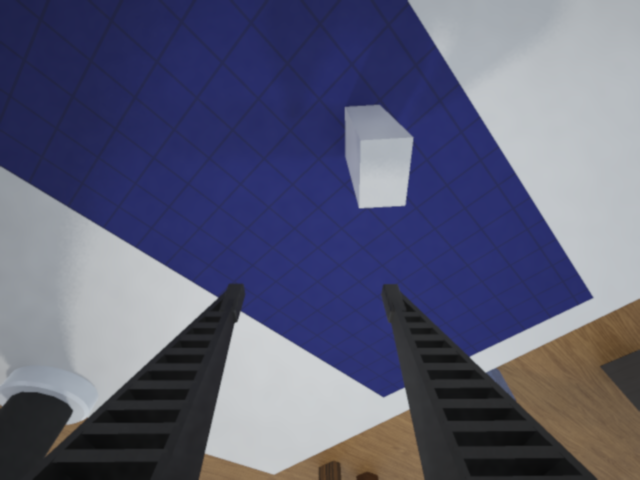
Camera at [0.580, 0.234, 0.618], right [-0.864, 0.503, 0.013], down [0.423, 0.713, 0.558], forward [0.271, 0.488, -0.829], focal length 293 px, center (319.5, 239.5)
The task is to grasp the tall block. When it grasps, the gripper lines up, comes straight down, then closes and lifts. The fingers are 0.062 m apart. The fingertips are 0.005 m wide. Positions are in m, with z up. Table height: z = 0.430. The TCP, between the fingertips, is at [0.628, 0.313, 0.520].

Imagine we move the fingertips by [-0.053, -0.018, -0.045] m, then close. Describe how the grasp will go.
It's held firmly, and lifts cleanly.
